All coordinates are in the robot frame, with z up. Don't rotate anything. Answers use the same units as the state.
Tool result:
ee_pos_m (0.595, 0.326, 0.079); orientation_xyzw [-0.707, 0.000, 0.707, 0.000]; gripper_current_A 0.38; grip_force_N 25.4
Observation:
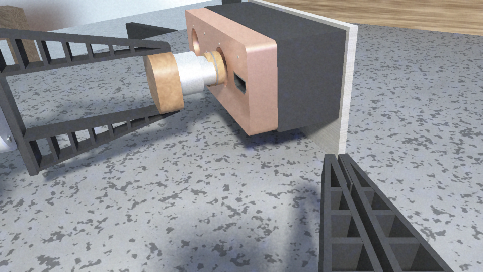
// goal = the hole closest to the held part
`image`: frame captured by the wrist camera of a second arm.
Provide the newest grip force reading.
25.4 N

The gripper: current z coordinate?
0.079 m
